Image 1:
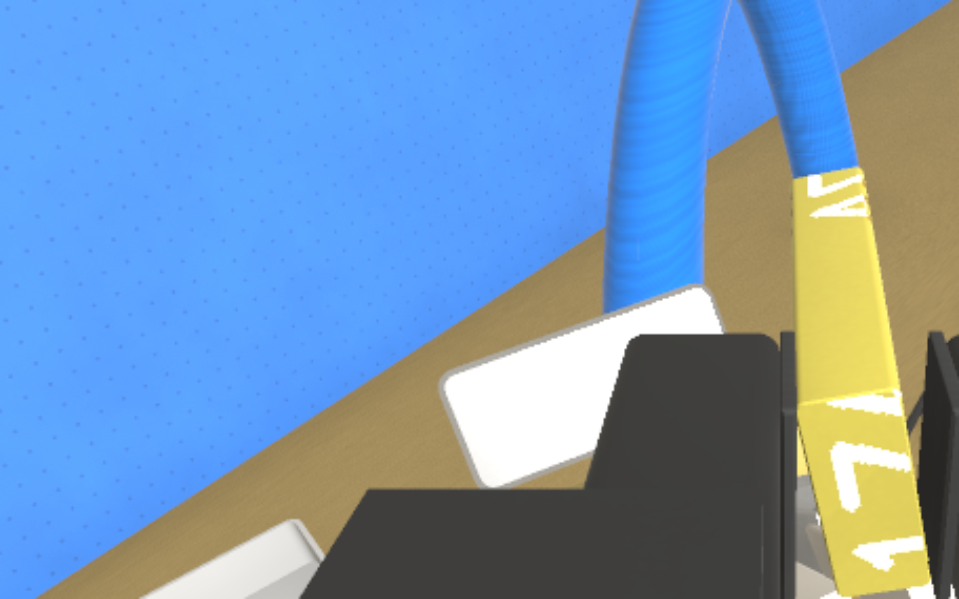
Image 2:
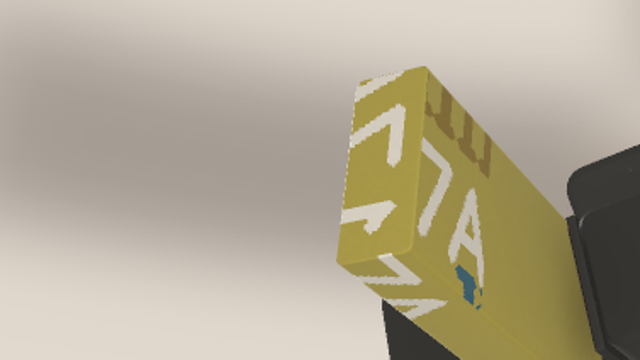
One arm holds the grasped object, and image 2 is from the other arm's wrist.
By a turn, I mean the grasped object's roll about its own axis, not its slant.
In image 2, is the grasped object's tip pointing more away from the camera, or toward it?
toward

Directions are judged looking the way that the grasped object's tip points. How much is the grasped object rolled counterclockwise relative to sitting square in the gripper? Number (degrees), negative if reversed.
11
